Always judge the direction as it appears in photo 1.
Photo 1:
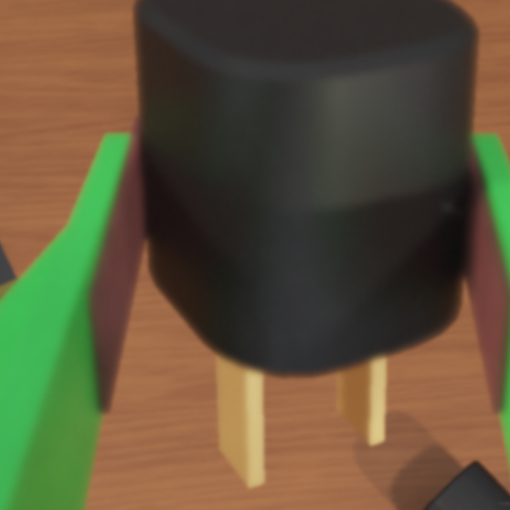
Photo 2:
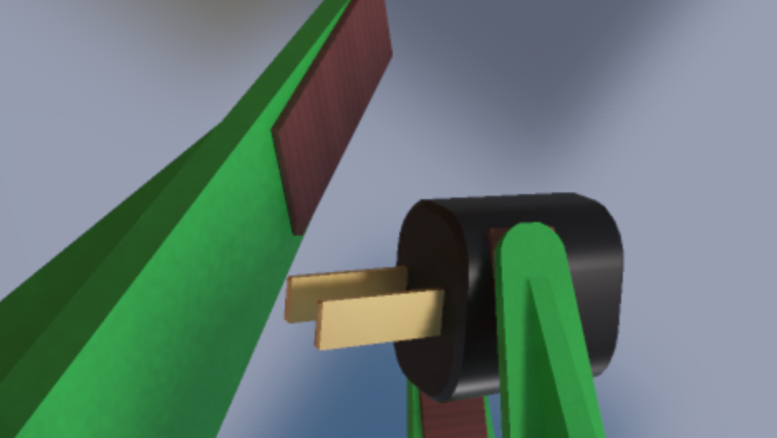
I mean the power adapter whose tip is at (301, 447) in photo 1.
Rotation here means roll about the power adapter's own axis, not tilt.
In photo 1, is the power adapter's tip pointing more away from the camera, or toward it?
away
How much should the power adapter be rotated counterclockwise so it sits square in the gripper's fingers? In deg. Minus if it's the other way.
-28
